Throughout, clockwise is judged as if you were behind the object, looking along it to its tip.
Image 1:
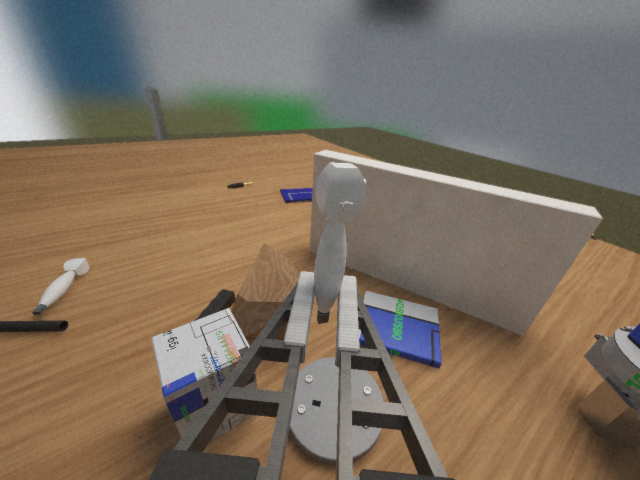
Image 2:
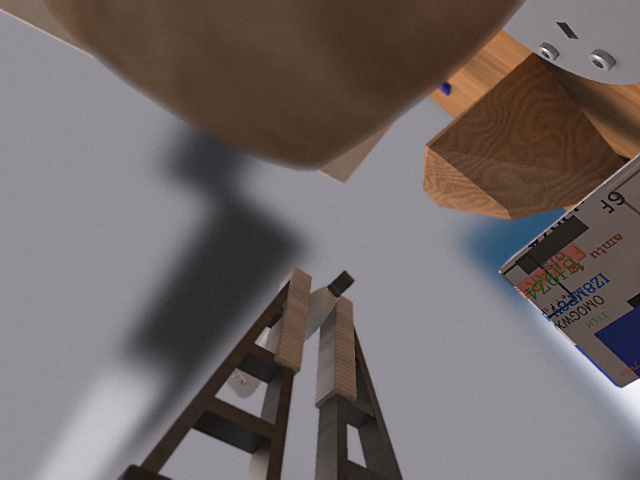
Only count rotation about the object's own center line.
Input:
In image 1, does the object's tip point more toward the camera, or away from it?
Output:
away
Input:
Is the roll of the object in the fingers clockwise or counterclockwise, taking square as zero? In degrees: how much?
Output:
counterclockwise, 22°
